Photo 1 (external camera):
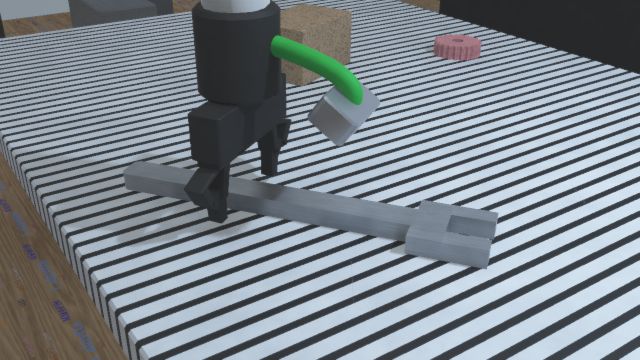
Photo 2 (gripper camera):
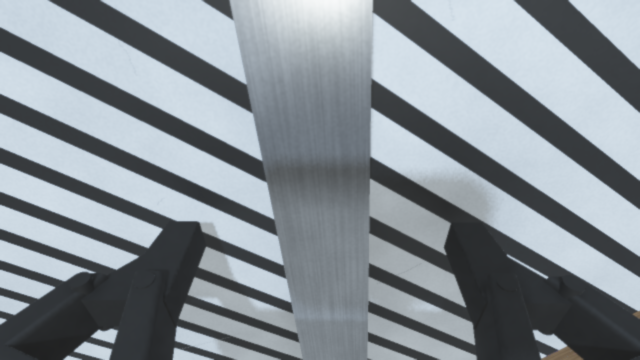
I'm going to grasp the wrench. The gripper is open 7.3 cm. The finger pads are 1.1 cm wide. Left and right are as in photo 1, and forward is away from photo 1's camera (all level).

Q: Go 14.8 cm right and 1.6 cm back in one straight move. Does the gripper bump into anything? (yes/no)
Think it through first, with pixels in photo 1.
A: Path of the gripper's tip: (245, 194) to (436, 205)
Height above the table: 0.8 cm to 0.8 cm
After 10.4 cm, a finger hits the wrench at (355, 215).
Answer: yes
